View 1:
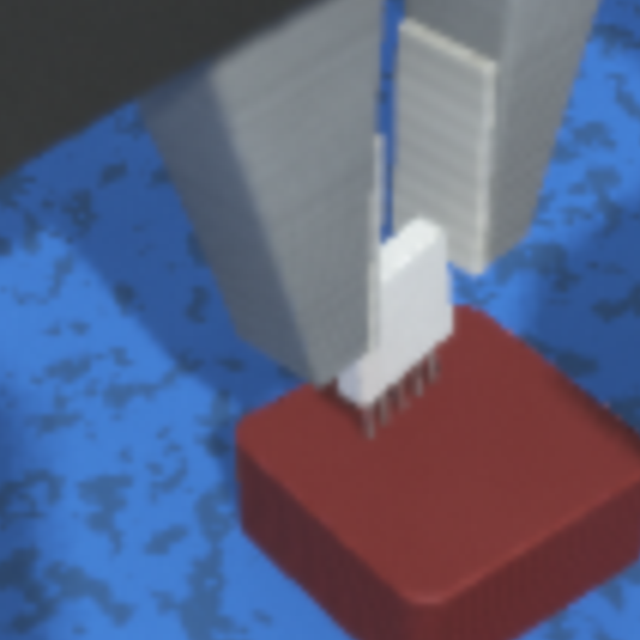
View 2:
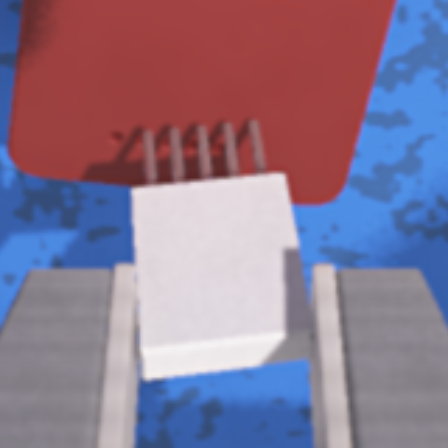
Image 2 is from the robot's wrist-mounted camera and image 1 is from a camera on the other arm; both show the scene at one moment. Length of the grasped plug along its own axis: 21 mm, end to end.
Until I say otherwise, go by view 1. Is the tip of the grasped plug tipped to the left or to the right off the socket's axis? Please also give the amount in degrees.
5° right
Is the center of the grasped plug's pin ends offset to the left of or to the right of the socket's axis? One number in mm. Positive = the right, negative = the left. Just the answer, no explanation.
0
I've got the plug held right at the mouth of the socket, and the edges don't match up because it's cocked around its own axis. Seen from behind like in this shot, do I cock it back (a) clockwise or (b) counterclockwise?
a
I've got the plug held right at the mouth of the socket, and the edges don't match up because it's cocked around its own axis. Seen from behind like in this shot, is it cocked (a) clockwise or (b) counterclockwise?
b
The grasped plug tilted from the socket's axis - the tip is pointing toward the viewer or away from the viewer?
Away
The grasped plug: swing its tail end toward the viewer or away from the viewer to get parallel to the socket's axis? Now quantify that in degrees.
5° away
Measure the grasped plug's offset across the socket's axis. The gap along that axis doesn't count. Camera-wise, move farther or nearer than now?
Farther
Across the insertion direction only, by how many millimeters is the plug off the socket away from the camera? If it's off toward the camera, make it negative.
-5 mm
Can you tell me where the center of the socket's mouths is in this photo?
[399, 385]
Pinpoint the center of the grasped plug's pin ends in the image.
[402, 407]
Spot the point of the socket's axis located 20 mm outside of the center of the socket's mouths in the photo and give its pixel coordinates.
[402, 239]
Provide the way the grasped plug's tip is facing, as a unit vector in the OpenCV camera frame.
[0.02, 0.69, 0.72]
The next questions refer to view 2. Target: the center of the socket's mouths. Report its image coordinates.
[167, 143]
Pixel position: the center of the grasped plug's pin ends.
[200, 129]
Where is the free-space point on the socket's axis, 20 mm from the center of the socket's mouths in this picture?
[156, 349]
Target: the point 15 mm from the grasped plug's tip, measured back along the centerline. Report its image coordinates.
[219, 278]
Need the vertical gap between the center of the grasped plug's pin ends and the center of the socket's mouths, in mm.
1
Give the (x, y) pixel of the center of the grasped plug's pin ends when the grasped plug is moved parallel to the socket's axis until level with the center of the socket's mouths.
[200, 118]
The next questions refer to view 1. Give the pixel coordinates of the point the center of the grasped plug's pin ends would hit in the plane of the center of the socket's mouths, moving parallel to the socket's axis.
[402, 415]
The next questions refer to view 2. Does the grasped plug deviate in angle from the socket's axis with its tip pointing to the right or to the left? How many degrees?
7° left
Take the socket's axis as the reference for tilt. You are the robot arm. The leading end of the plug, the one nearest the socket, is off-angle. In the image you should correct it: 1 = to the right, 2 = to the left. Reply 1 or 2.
1
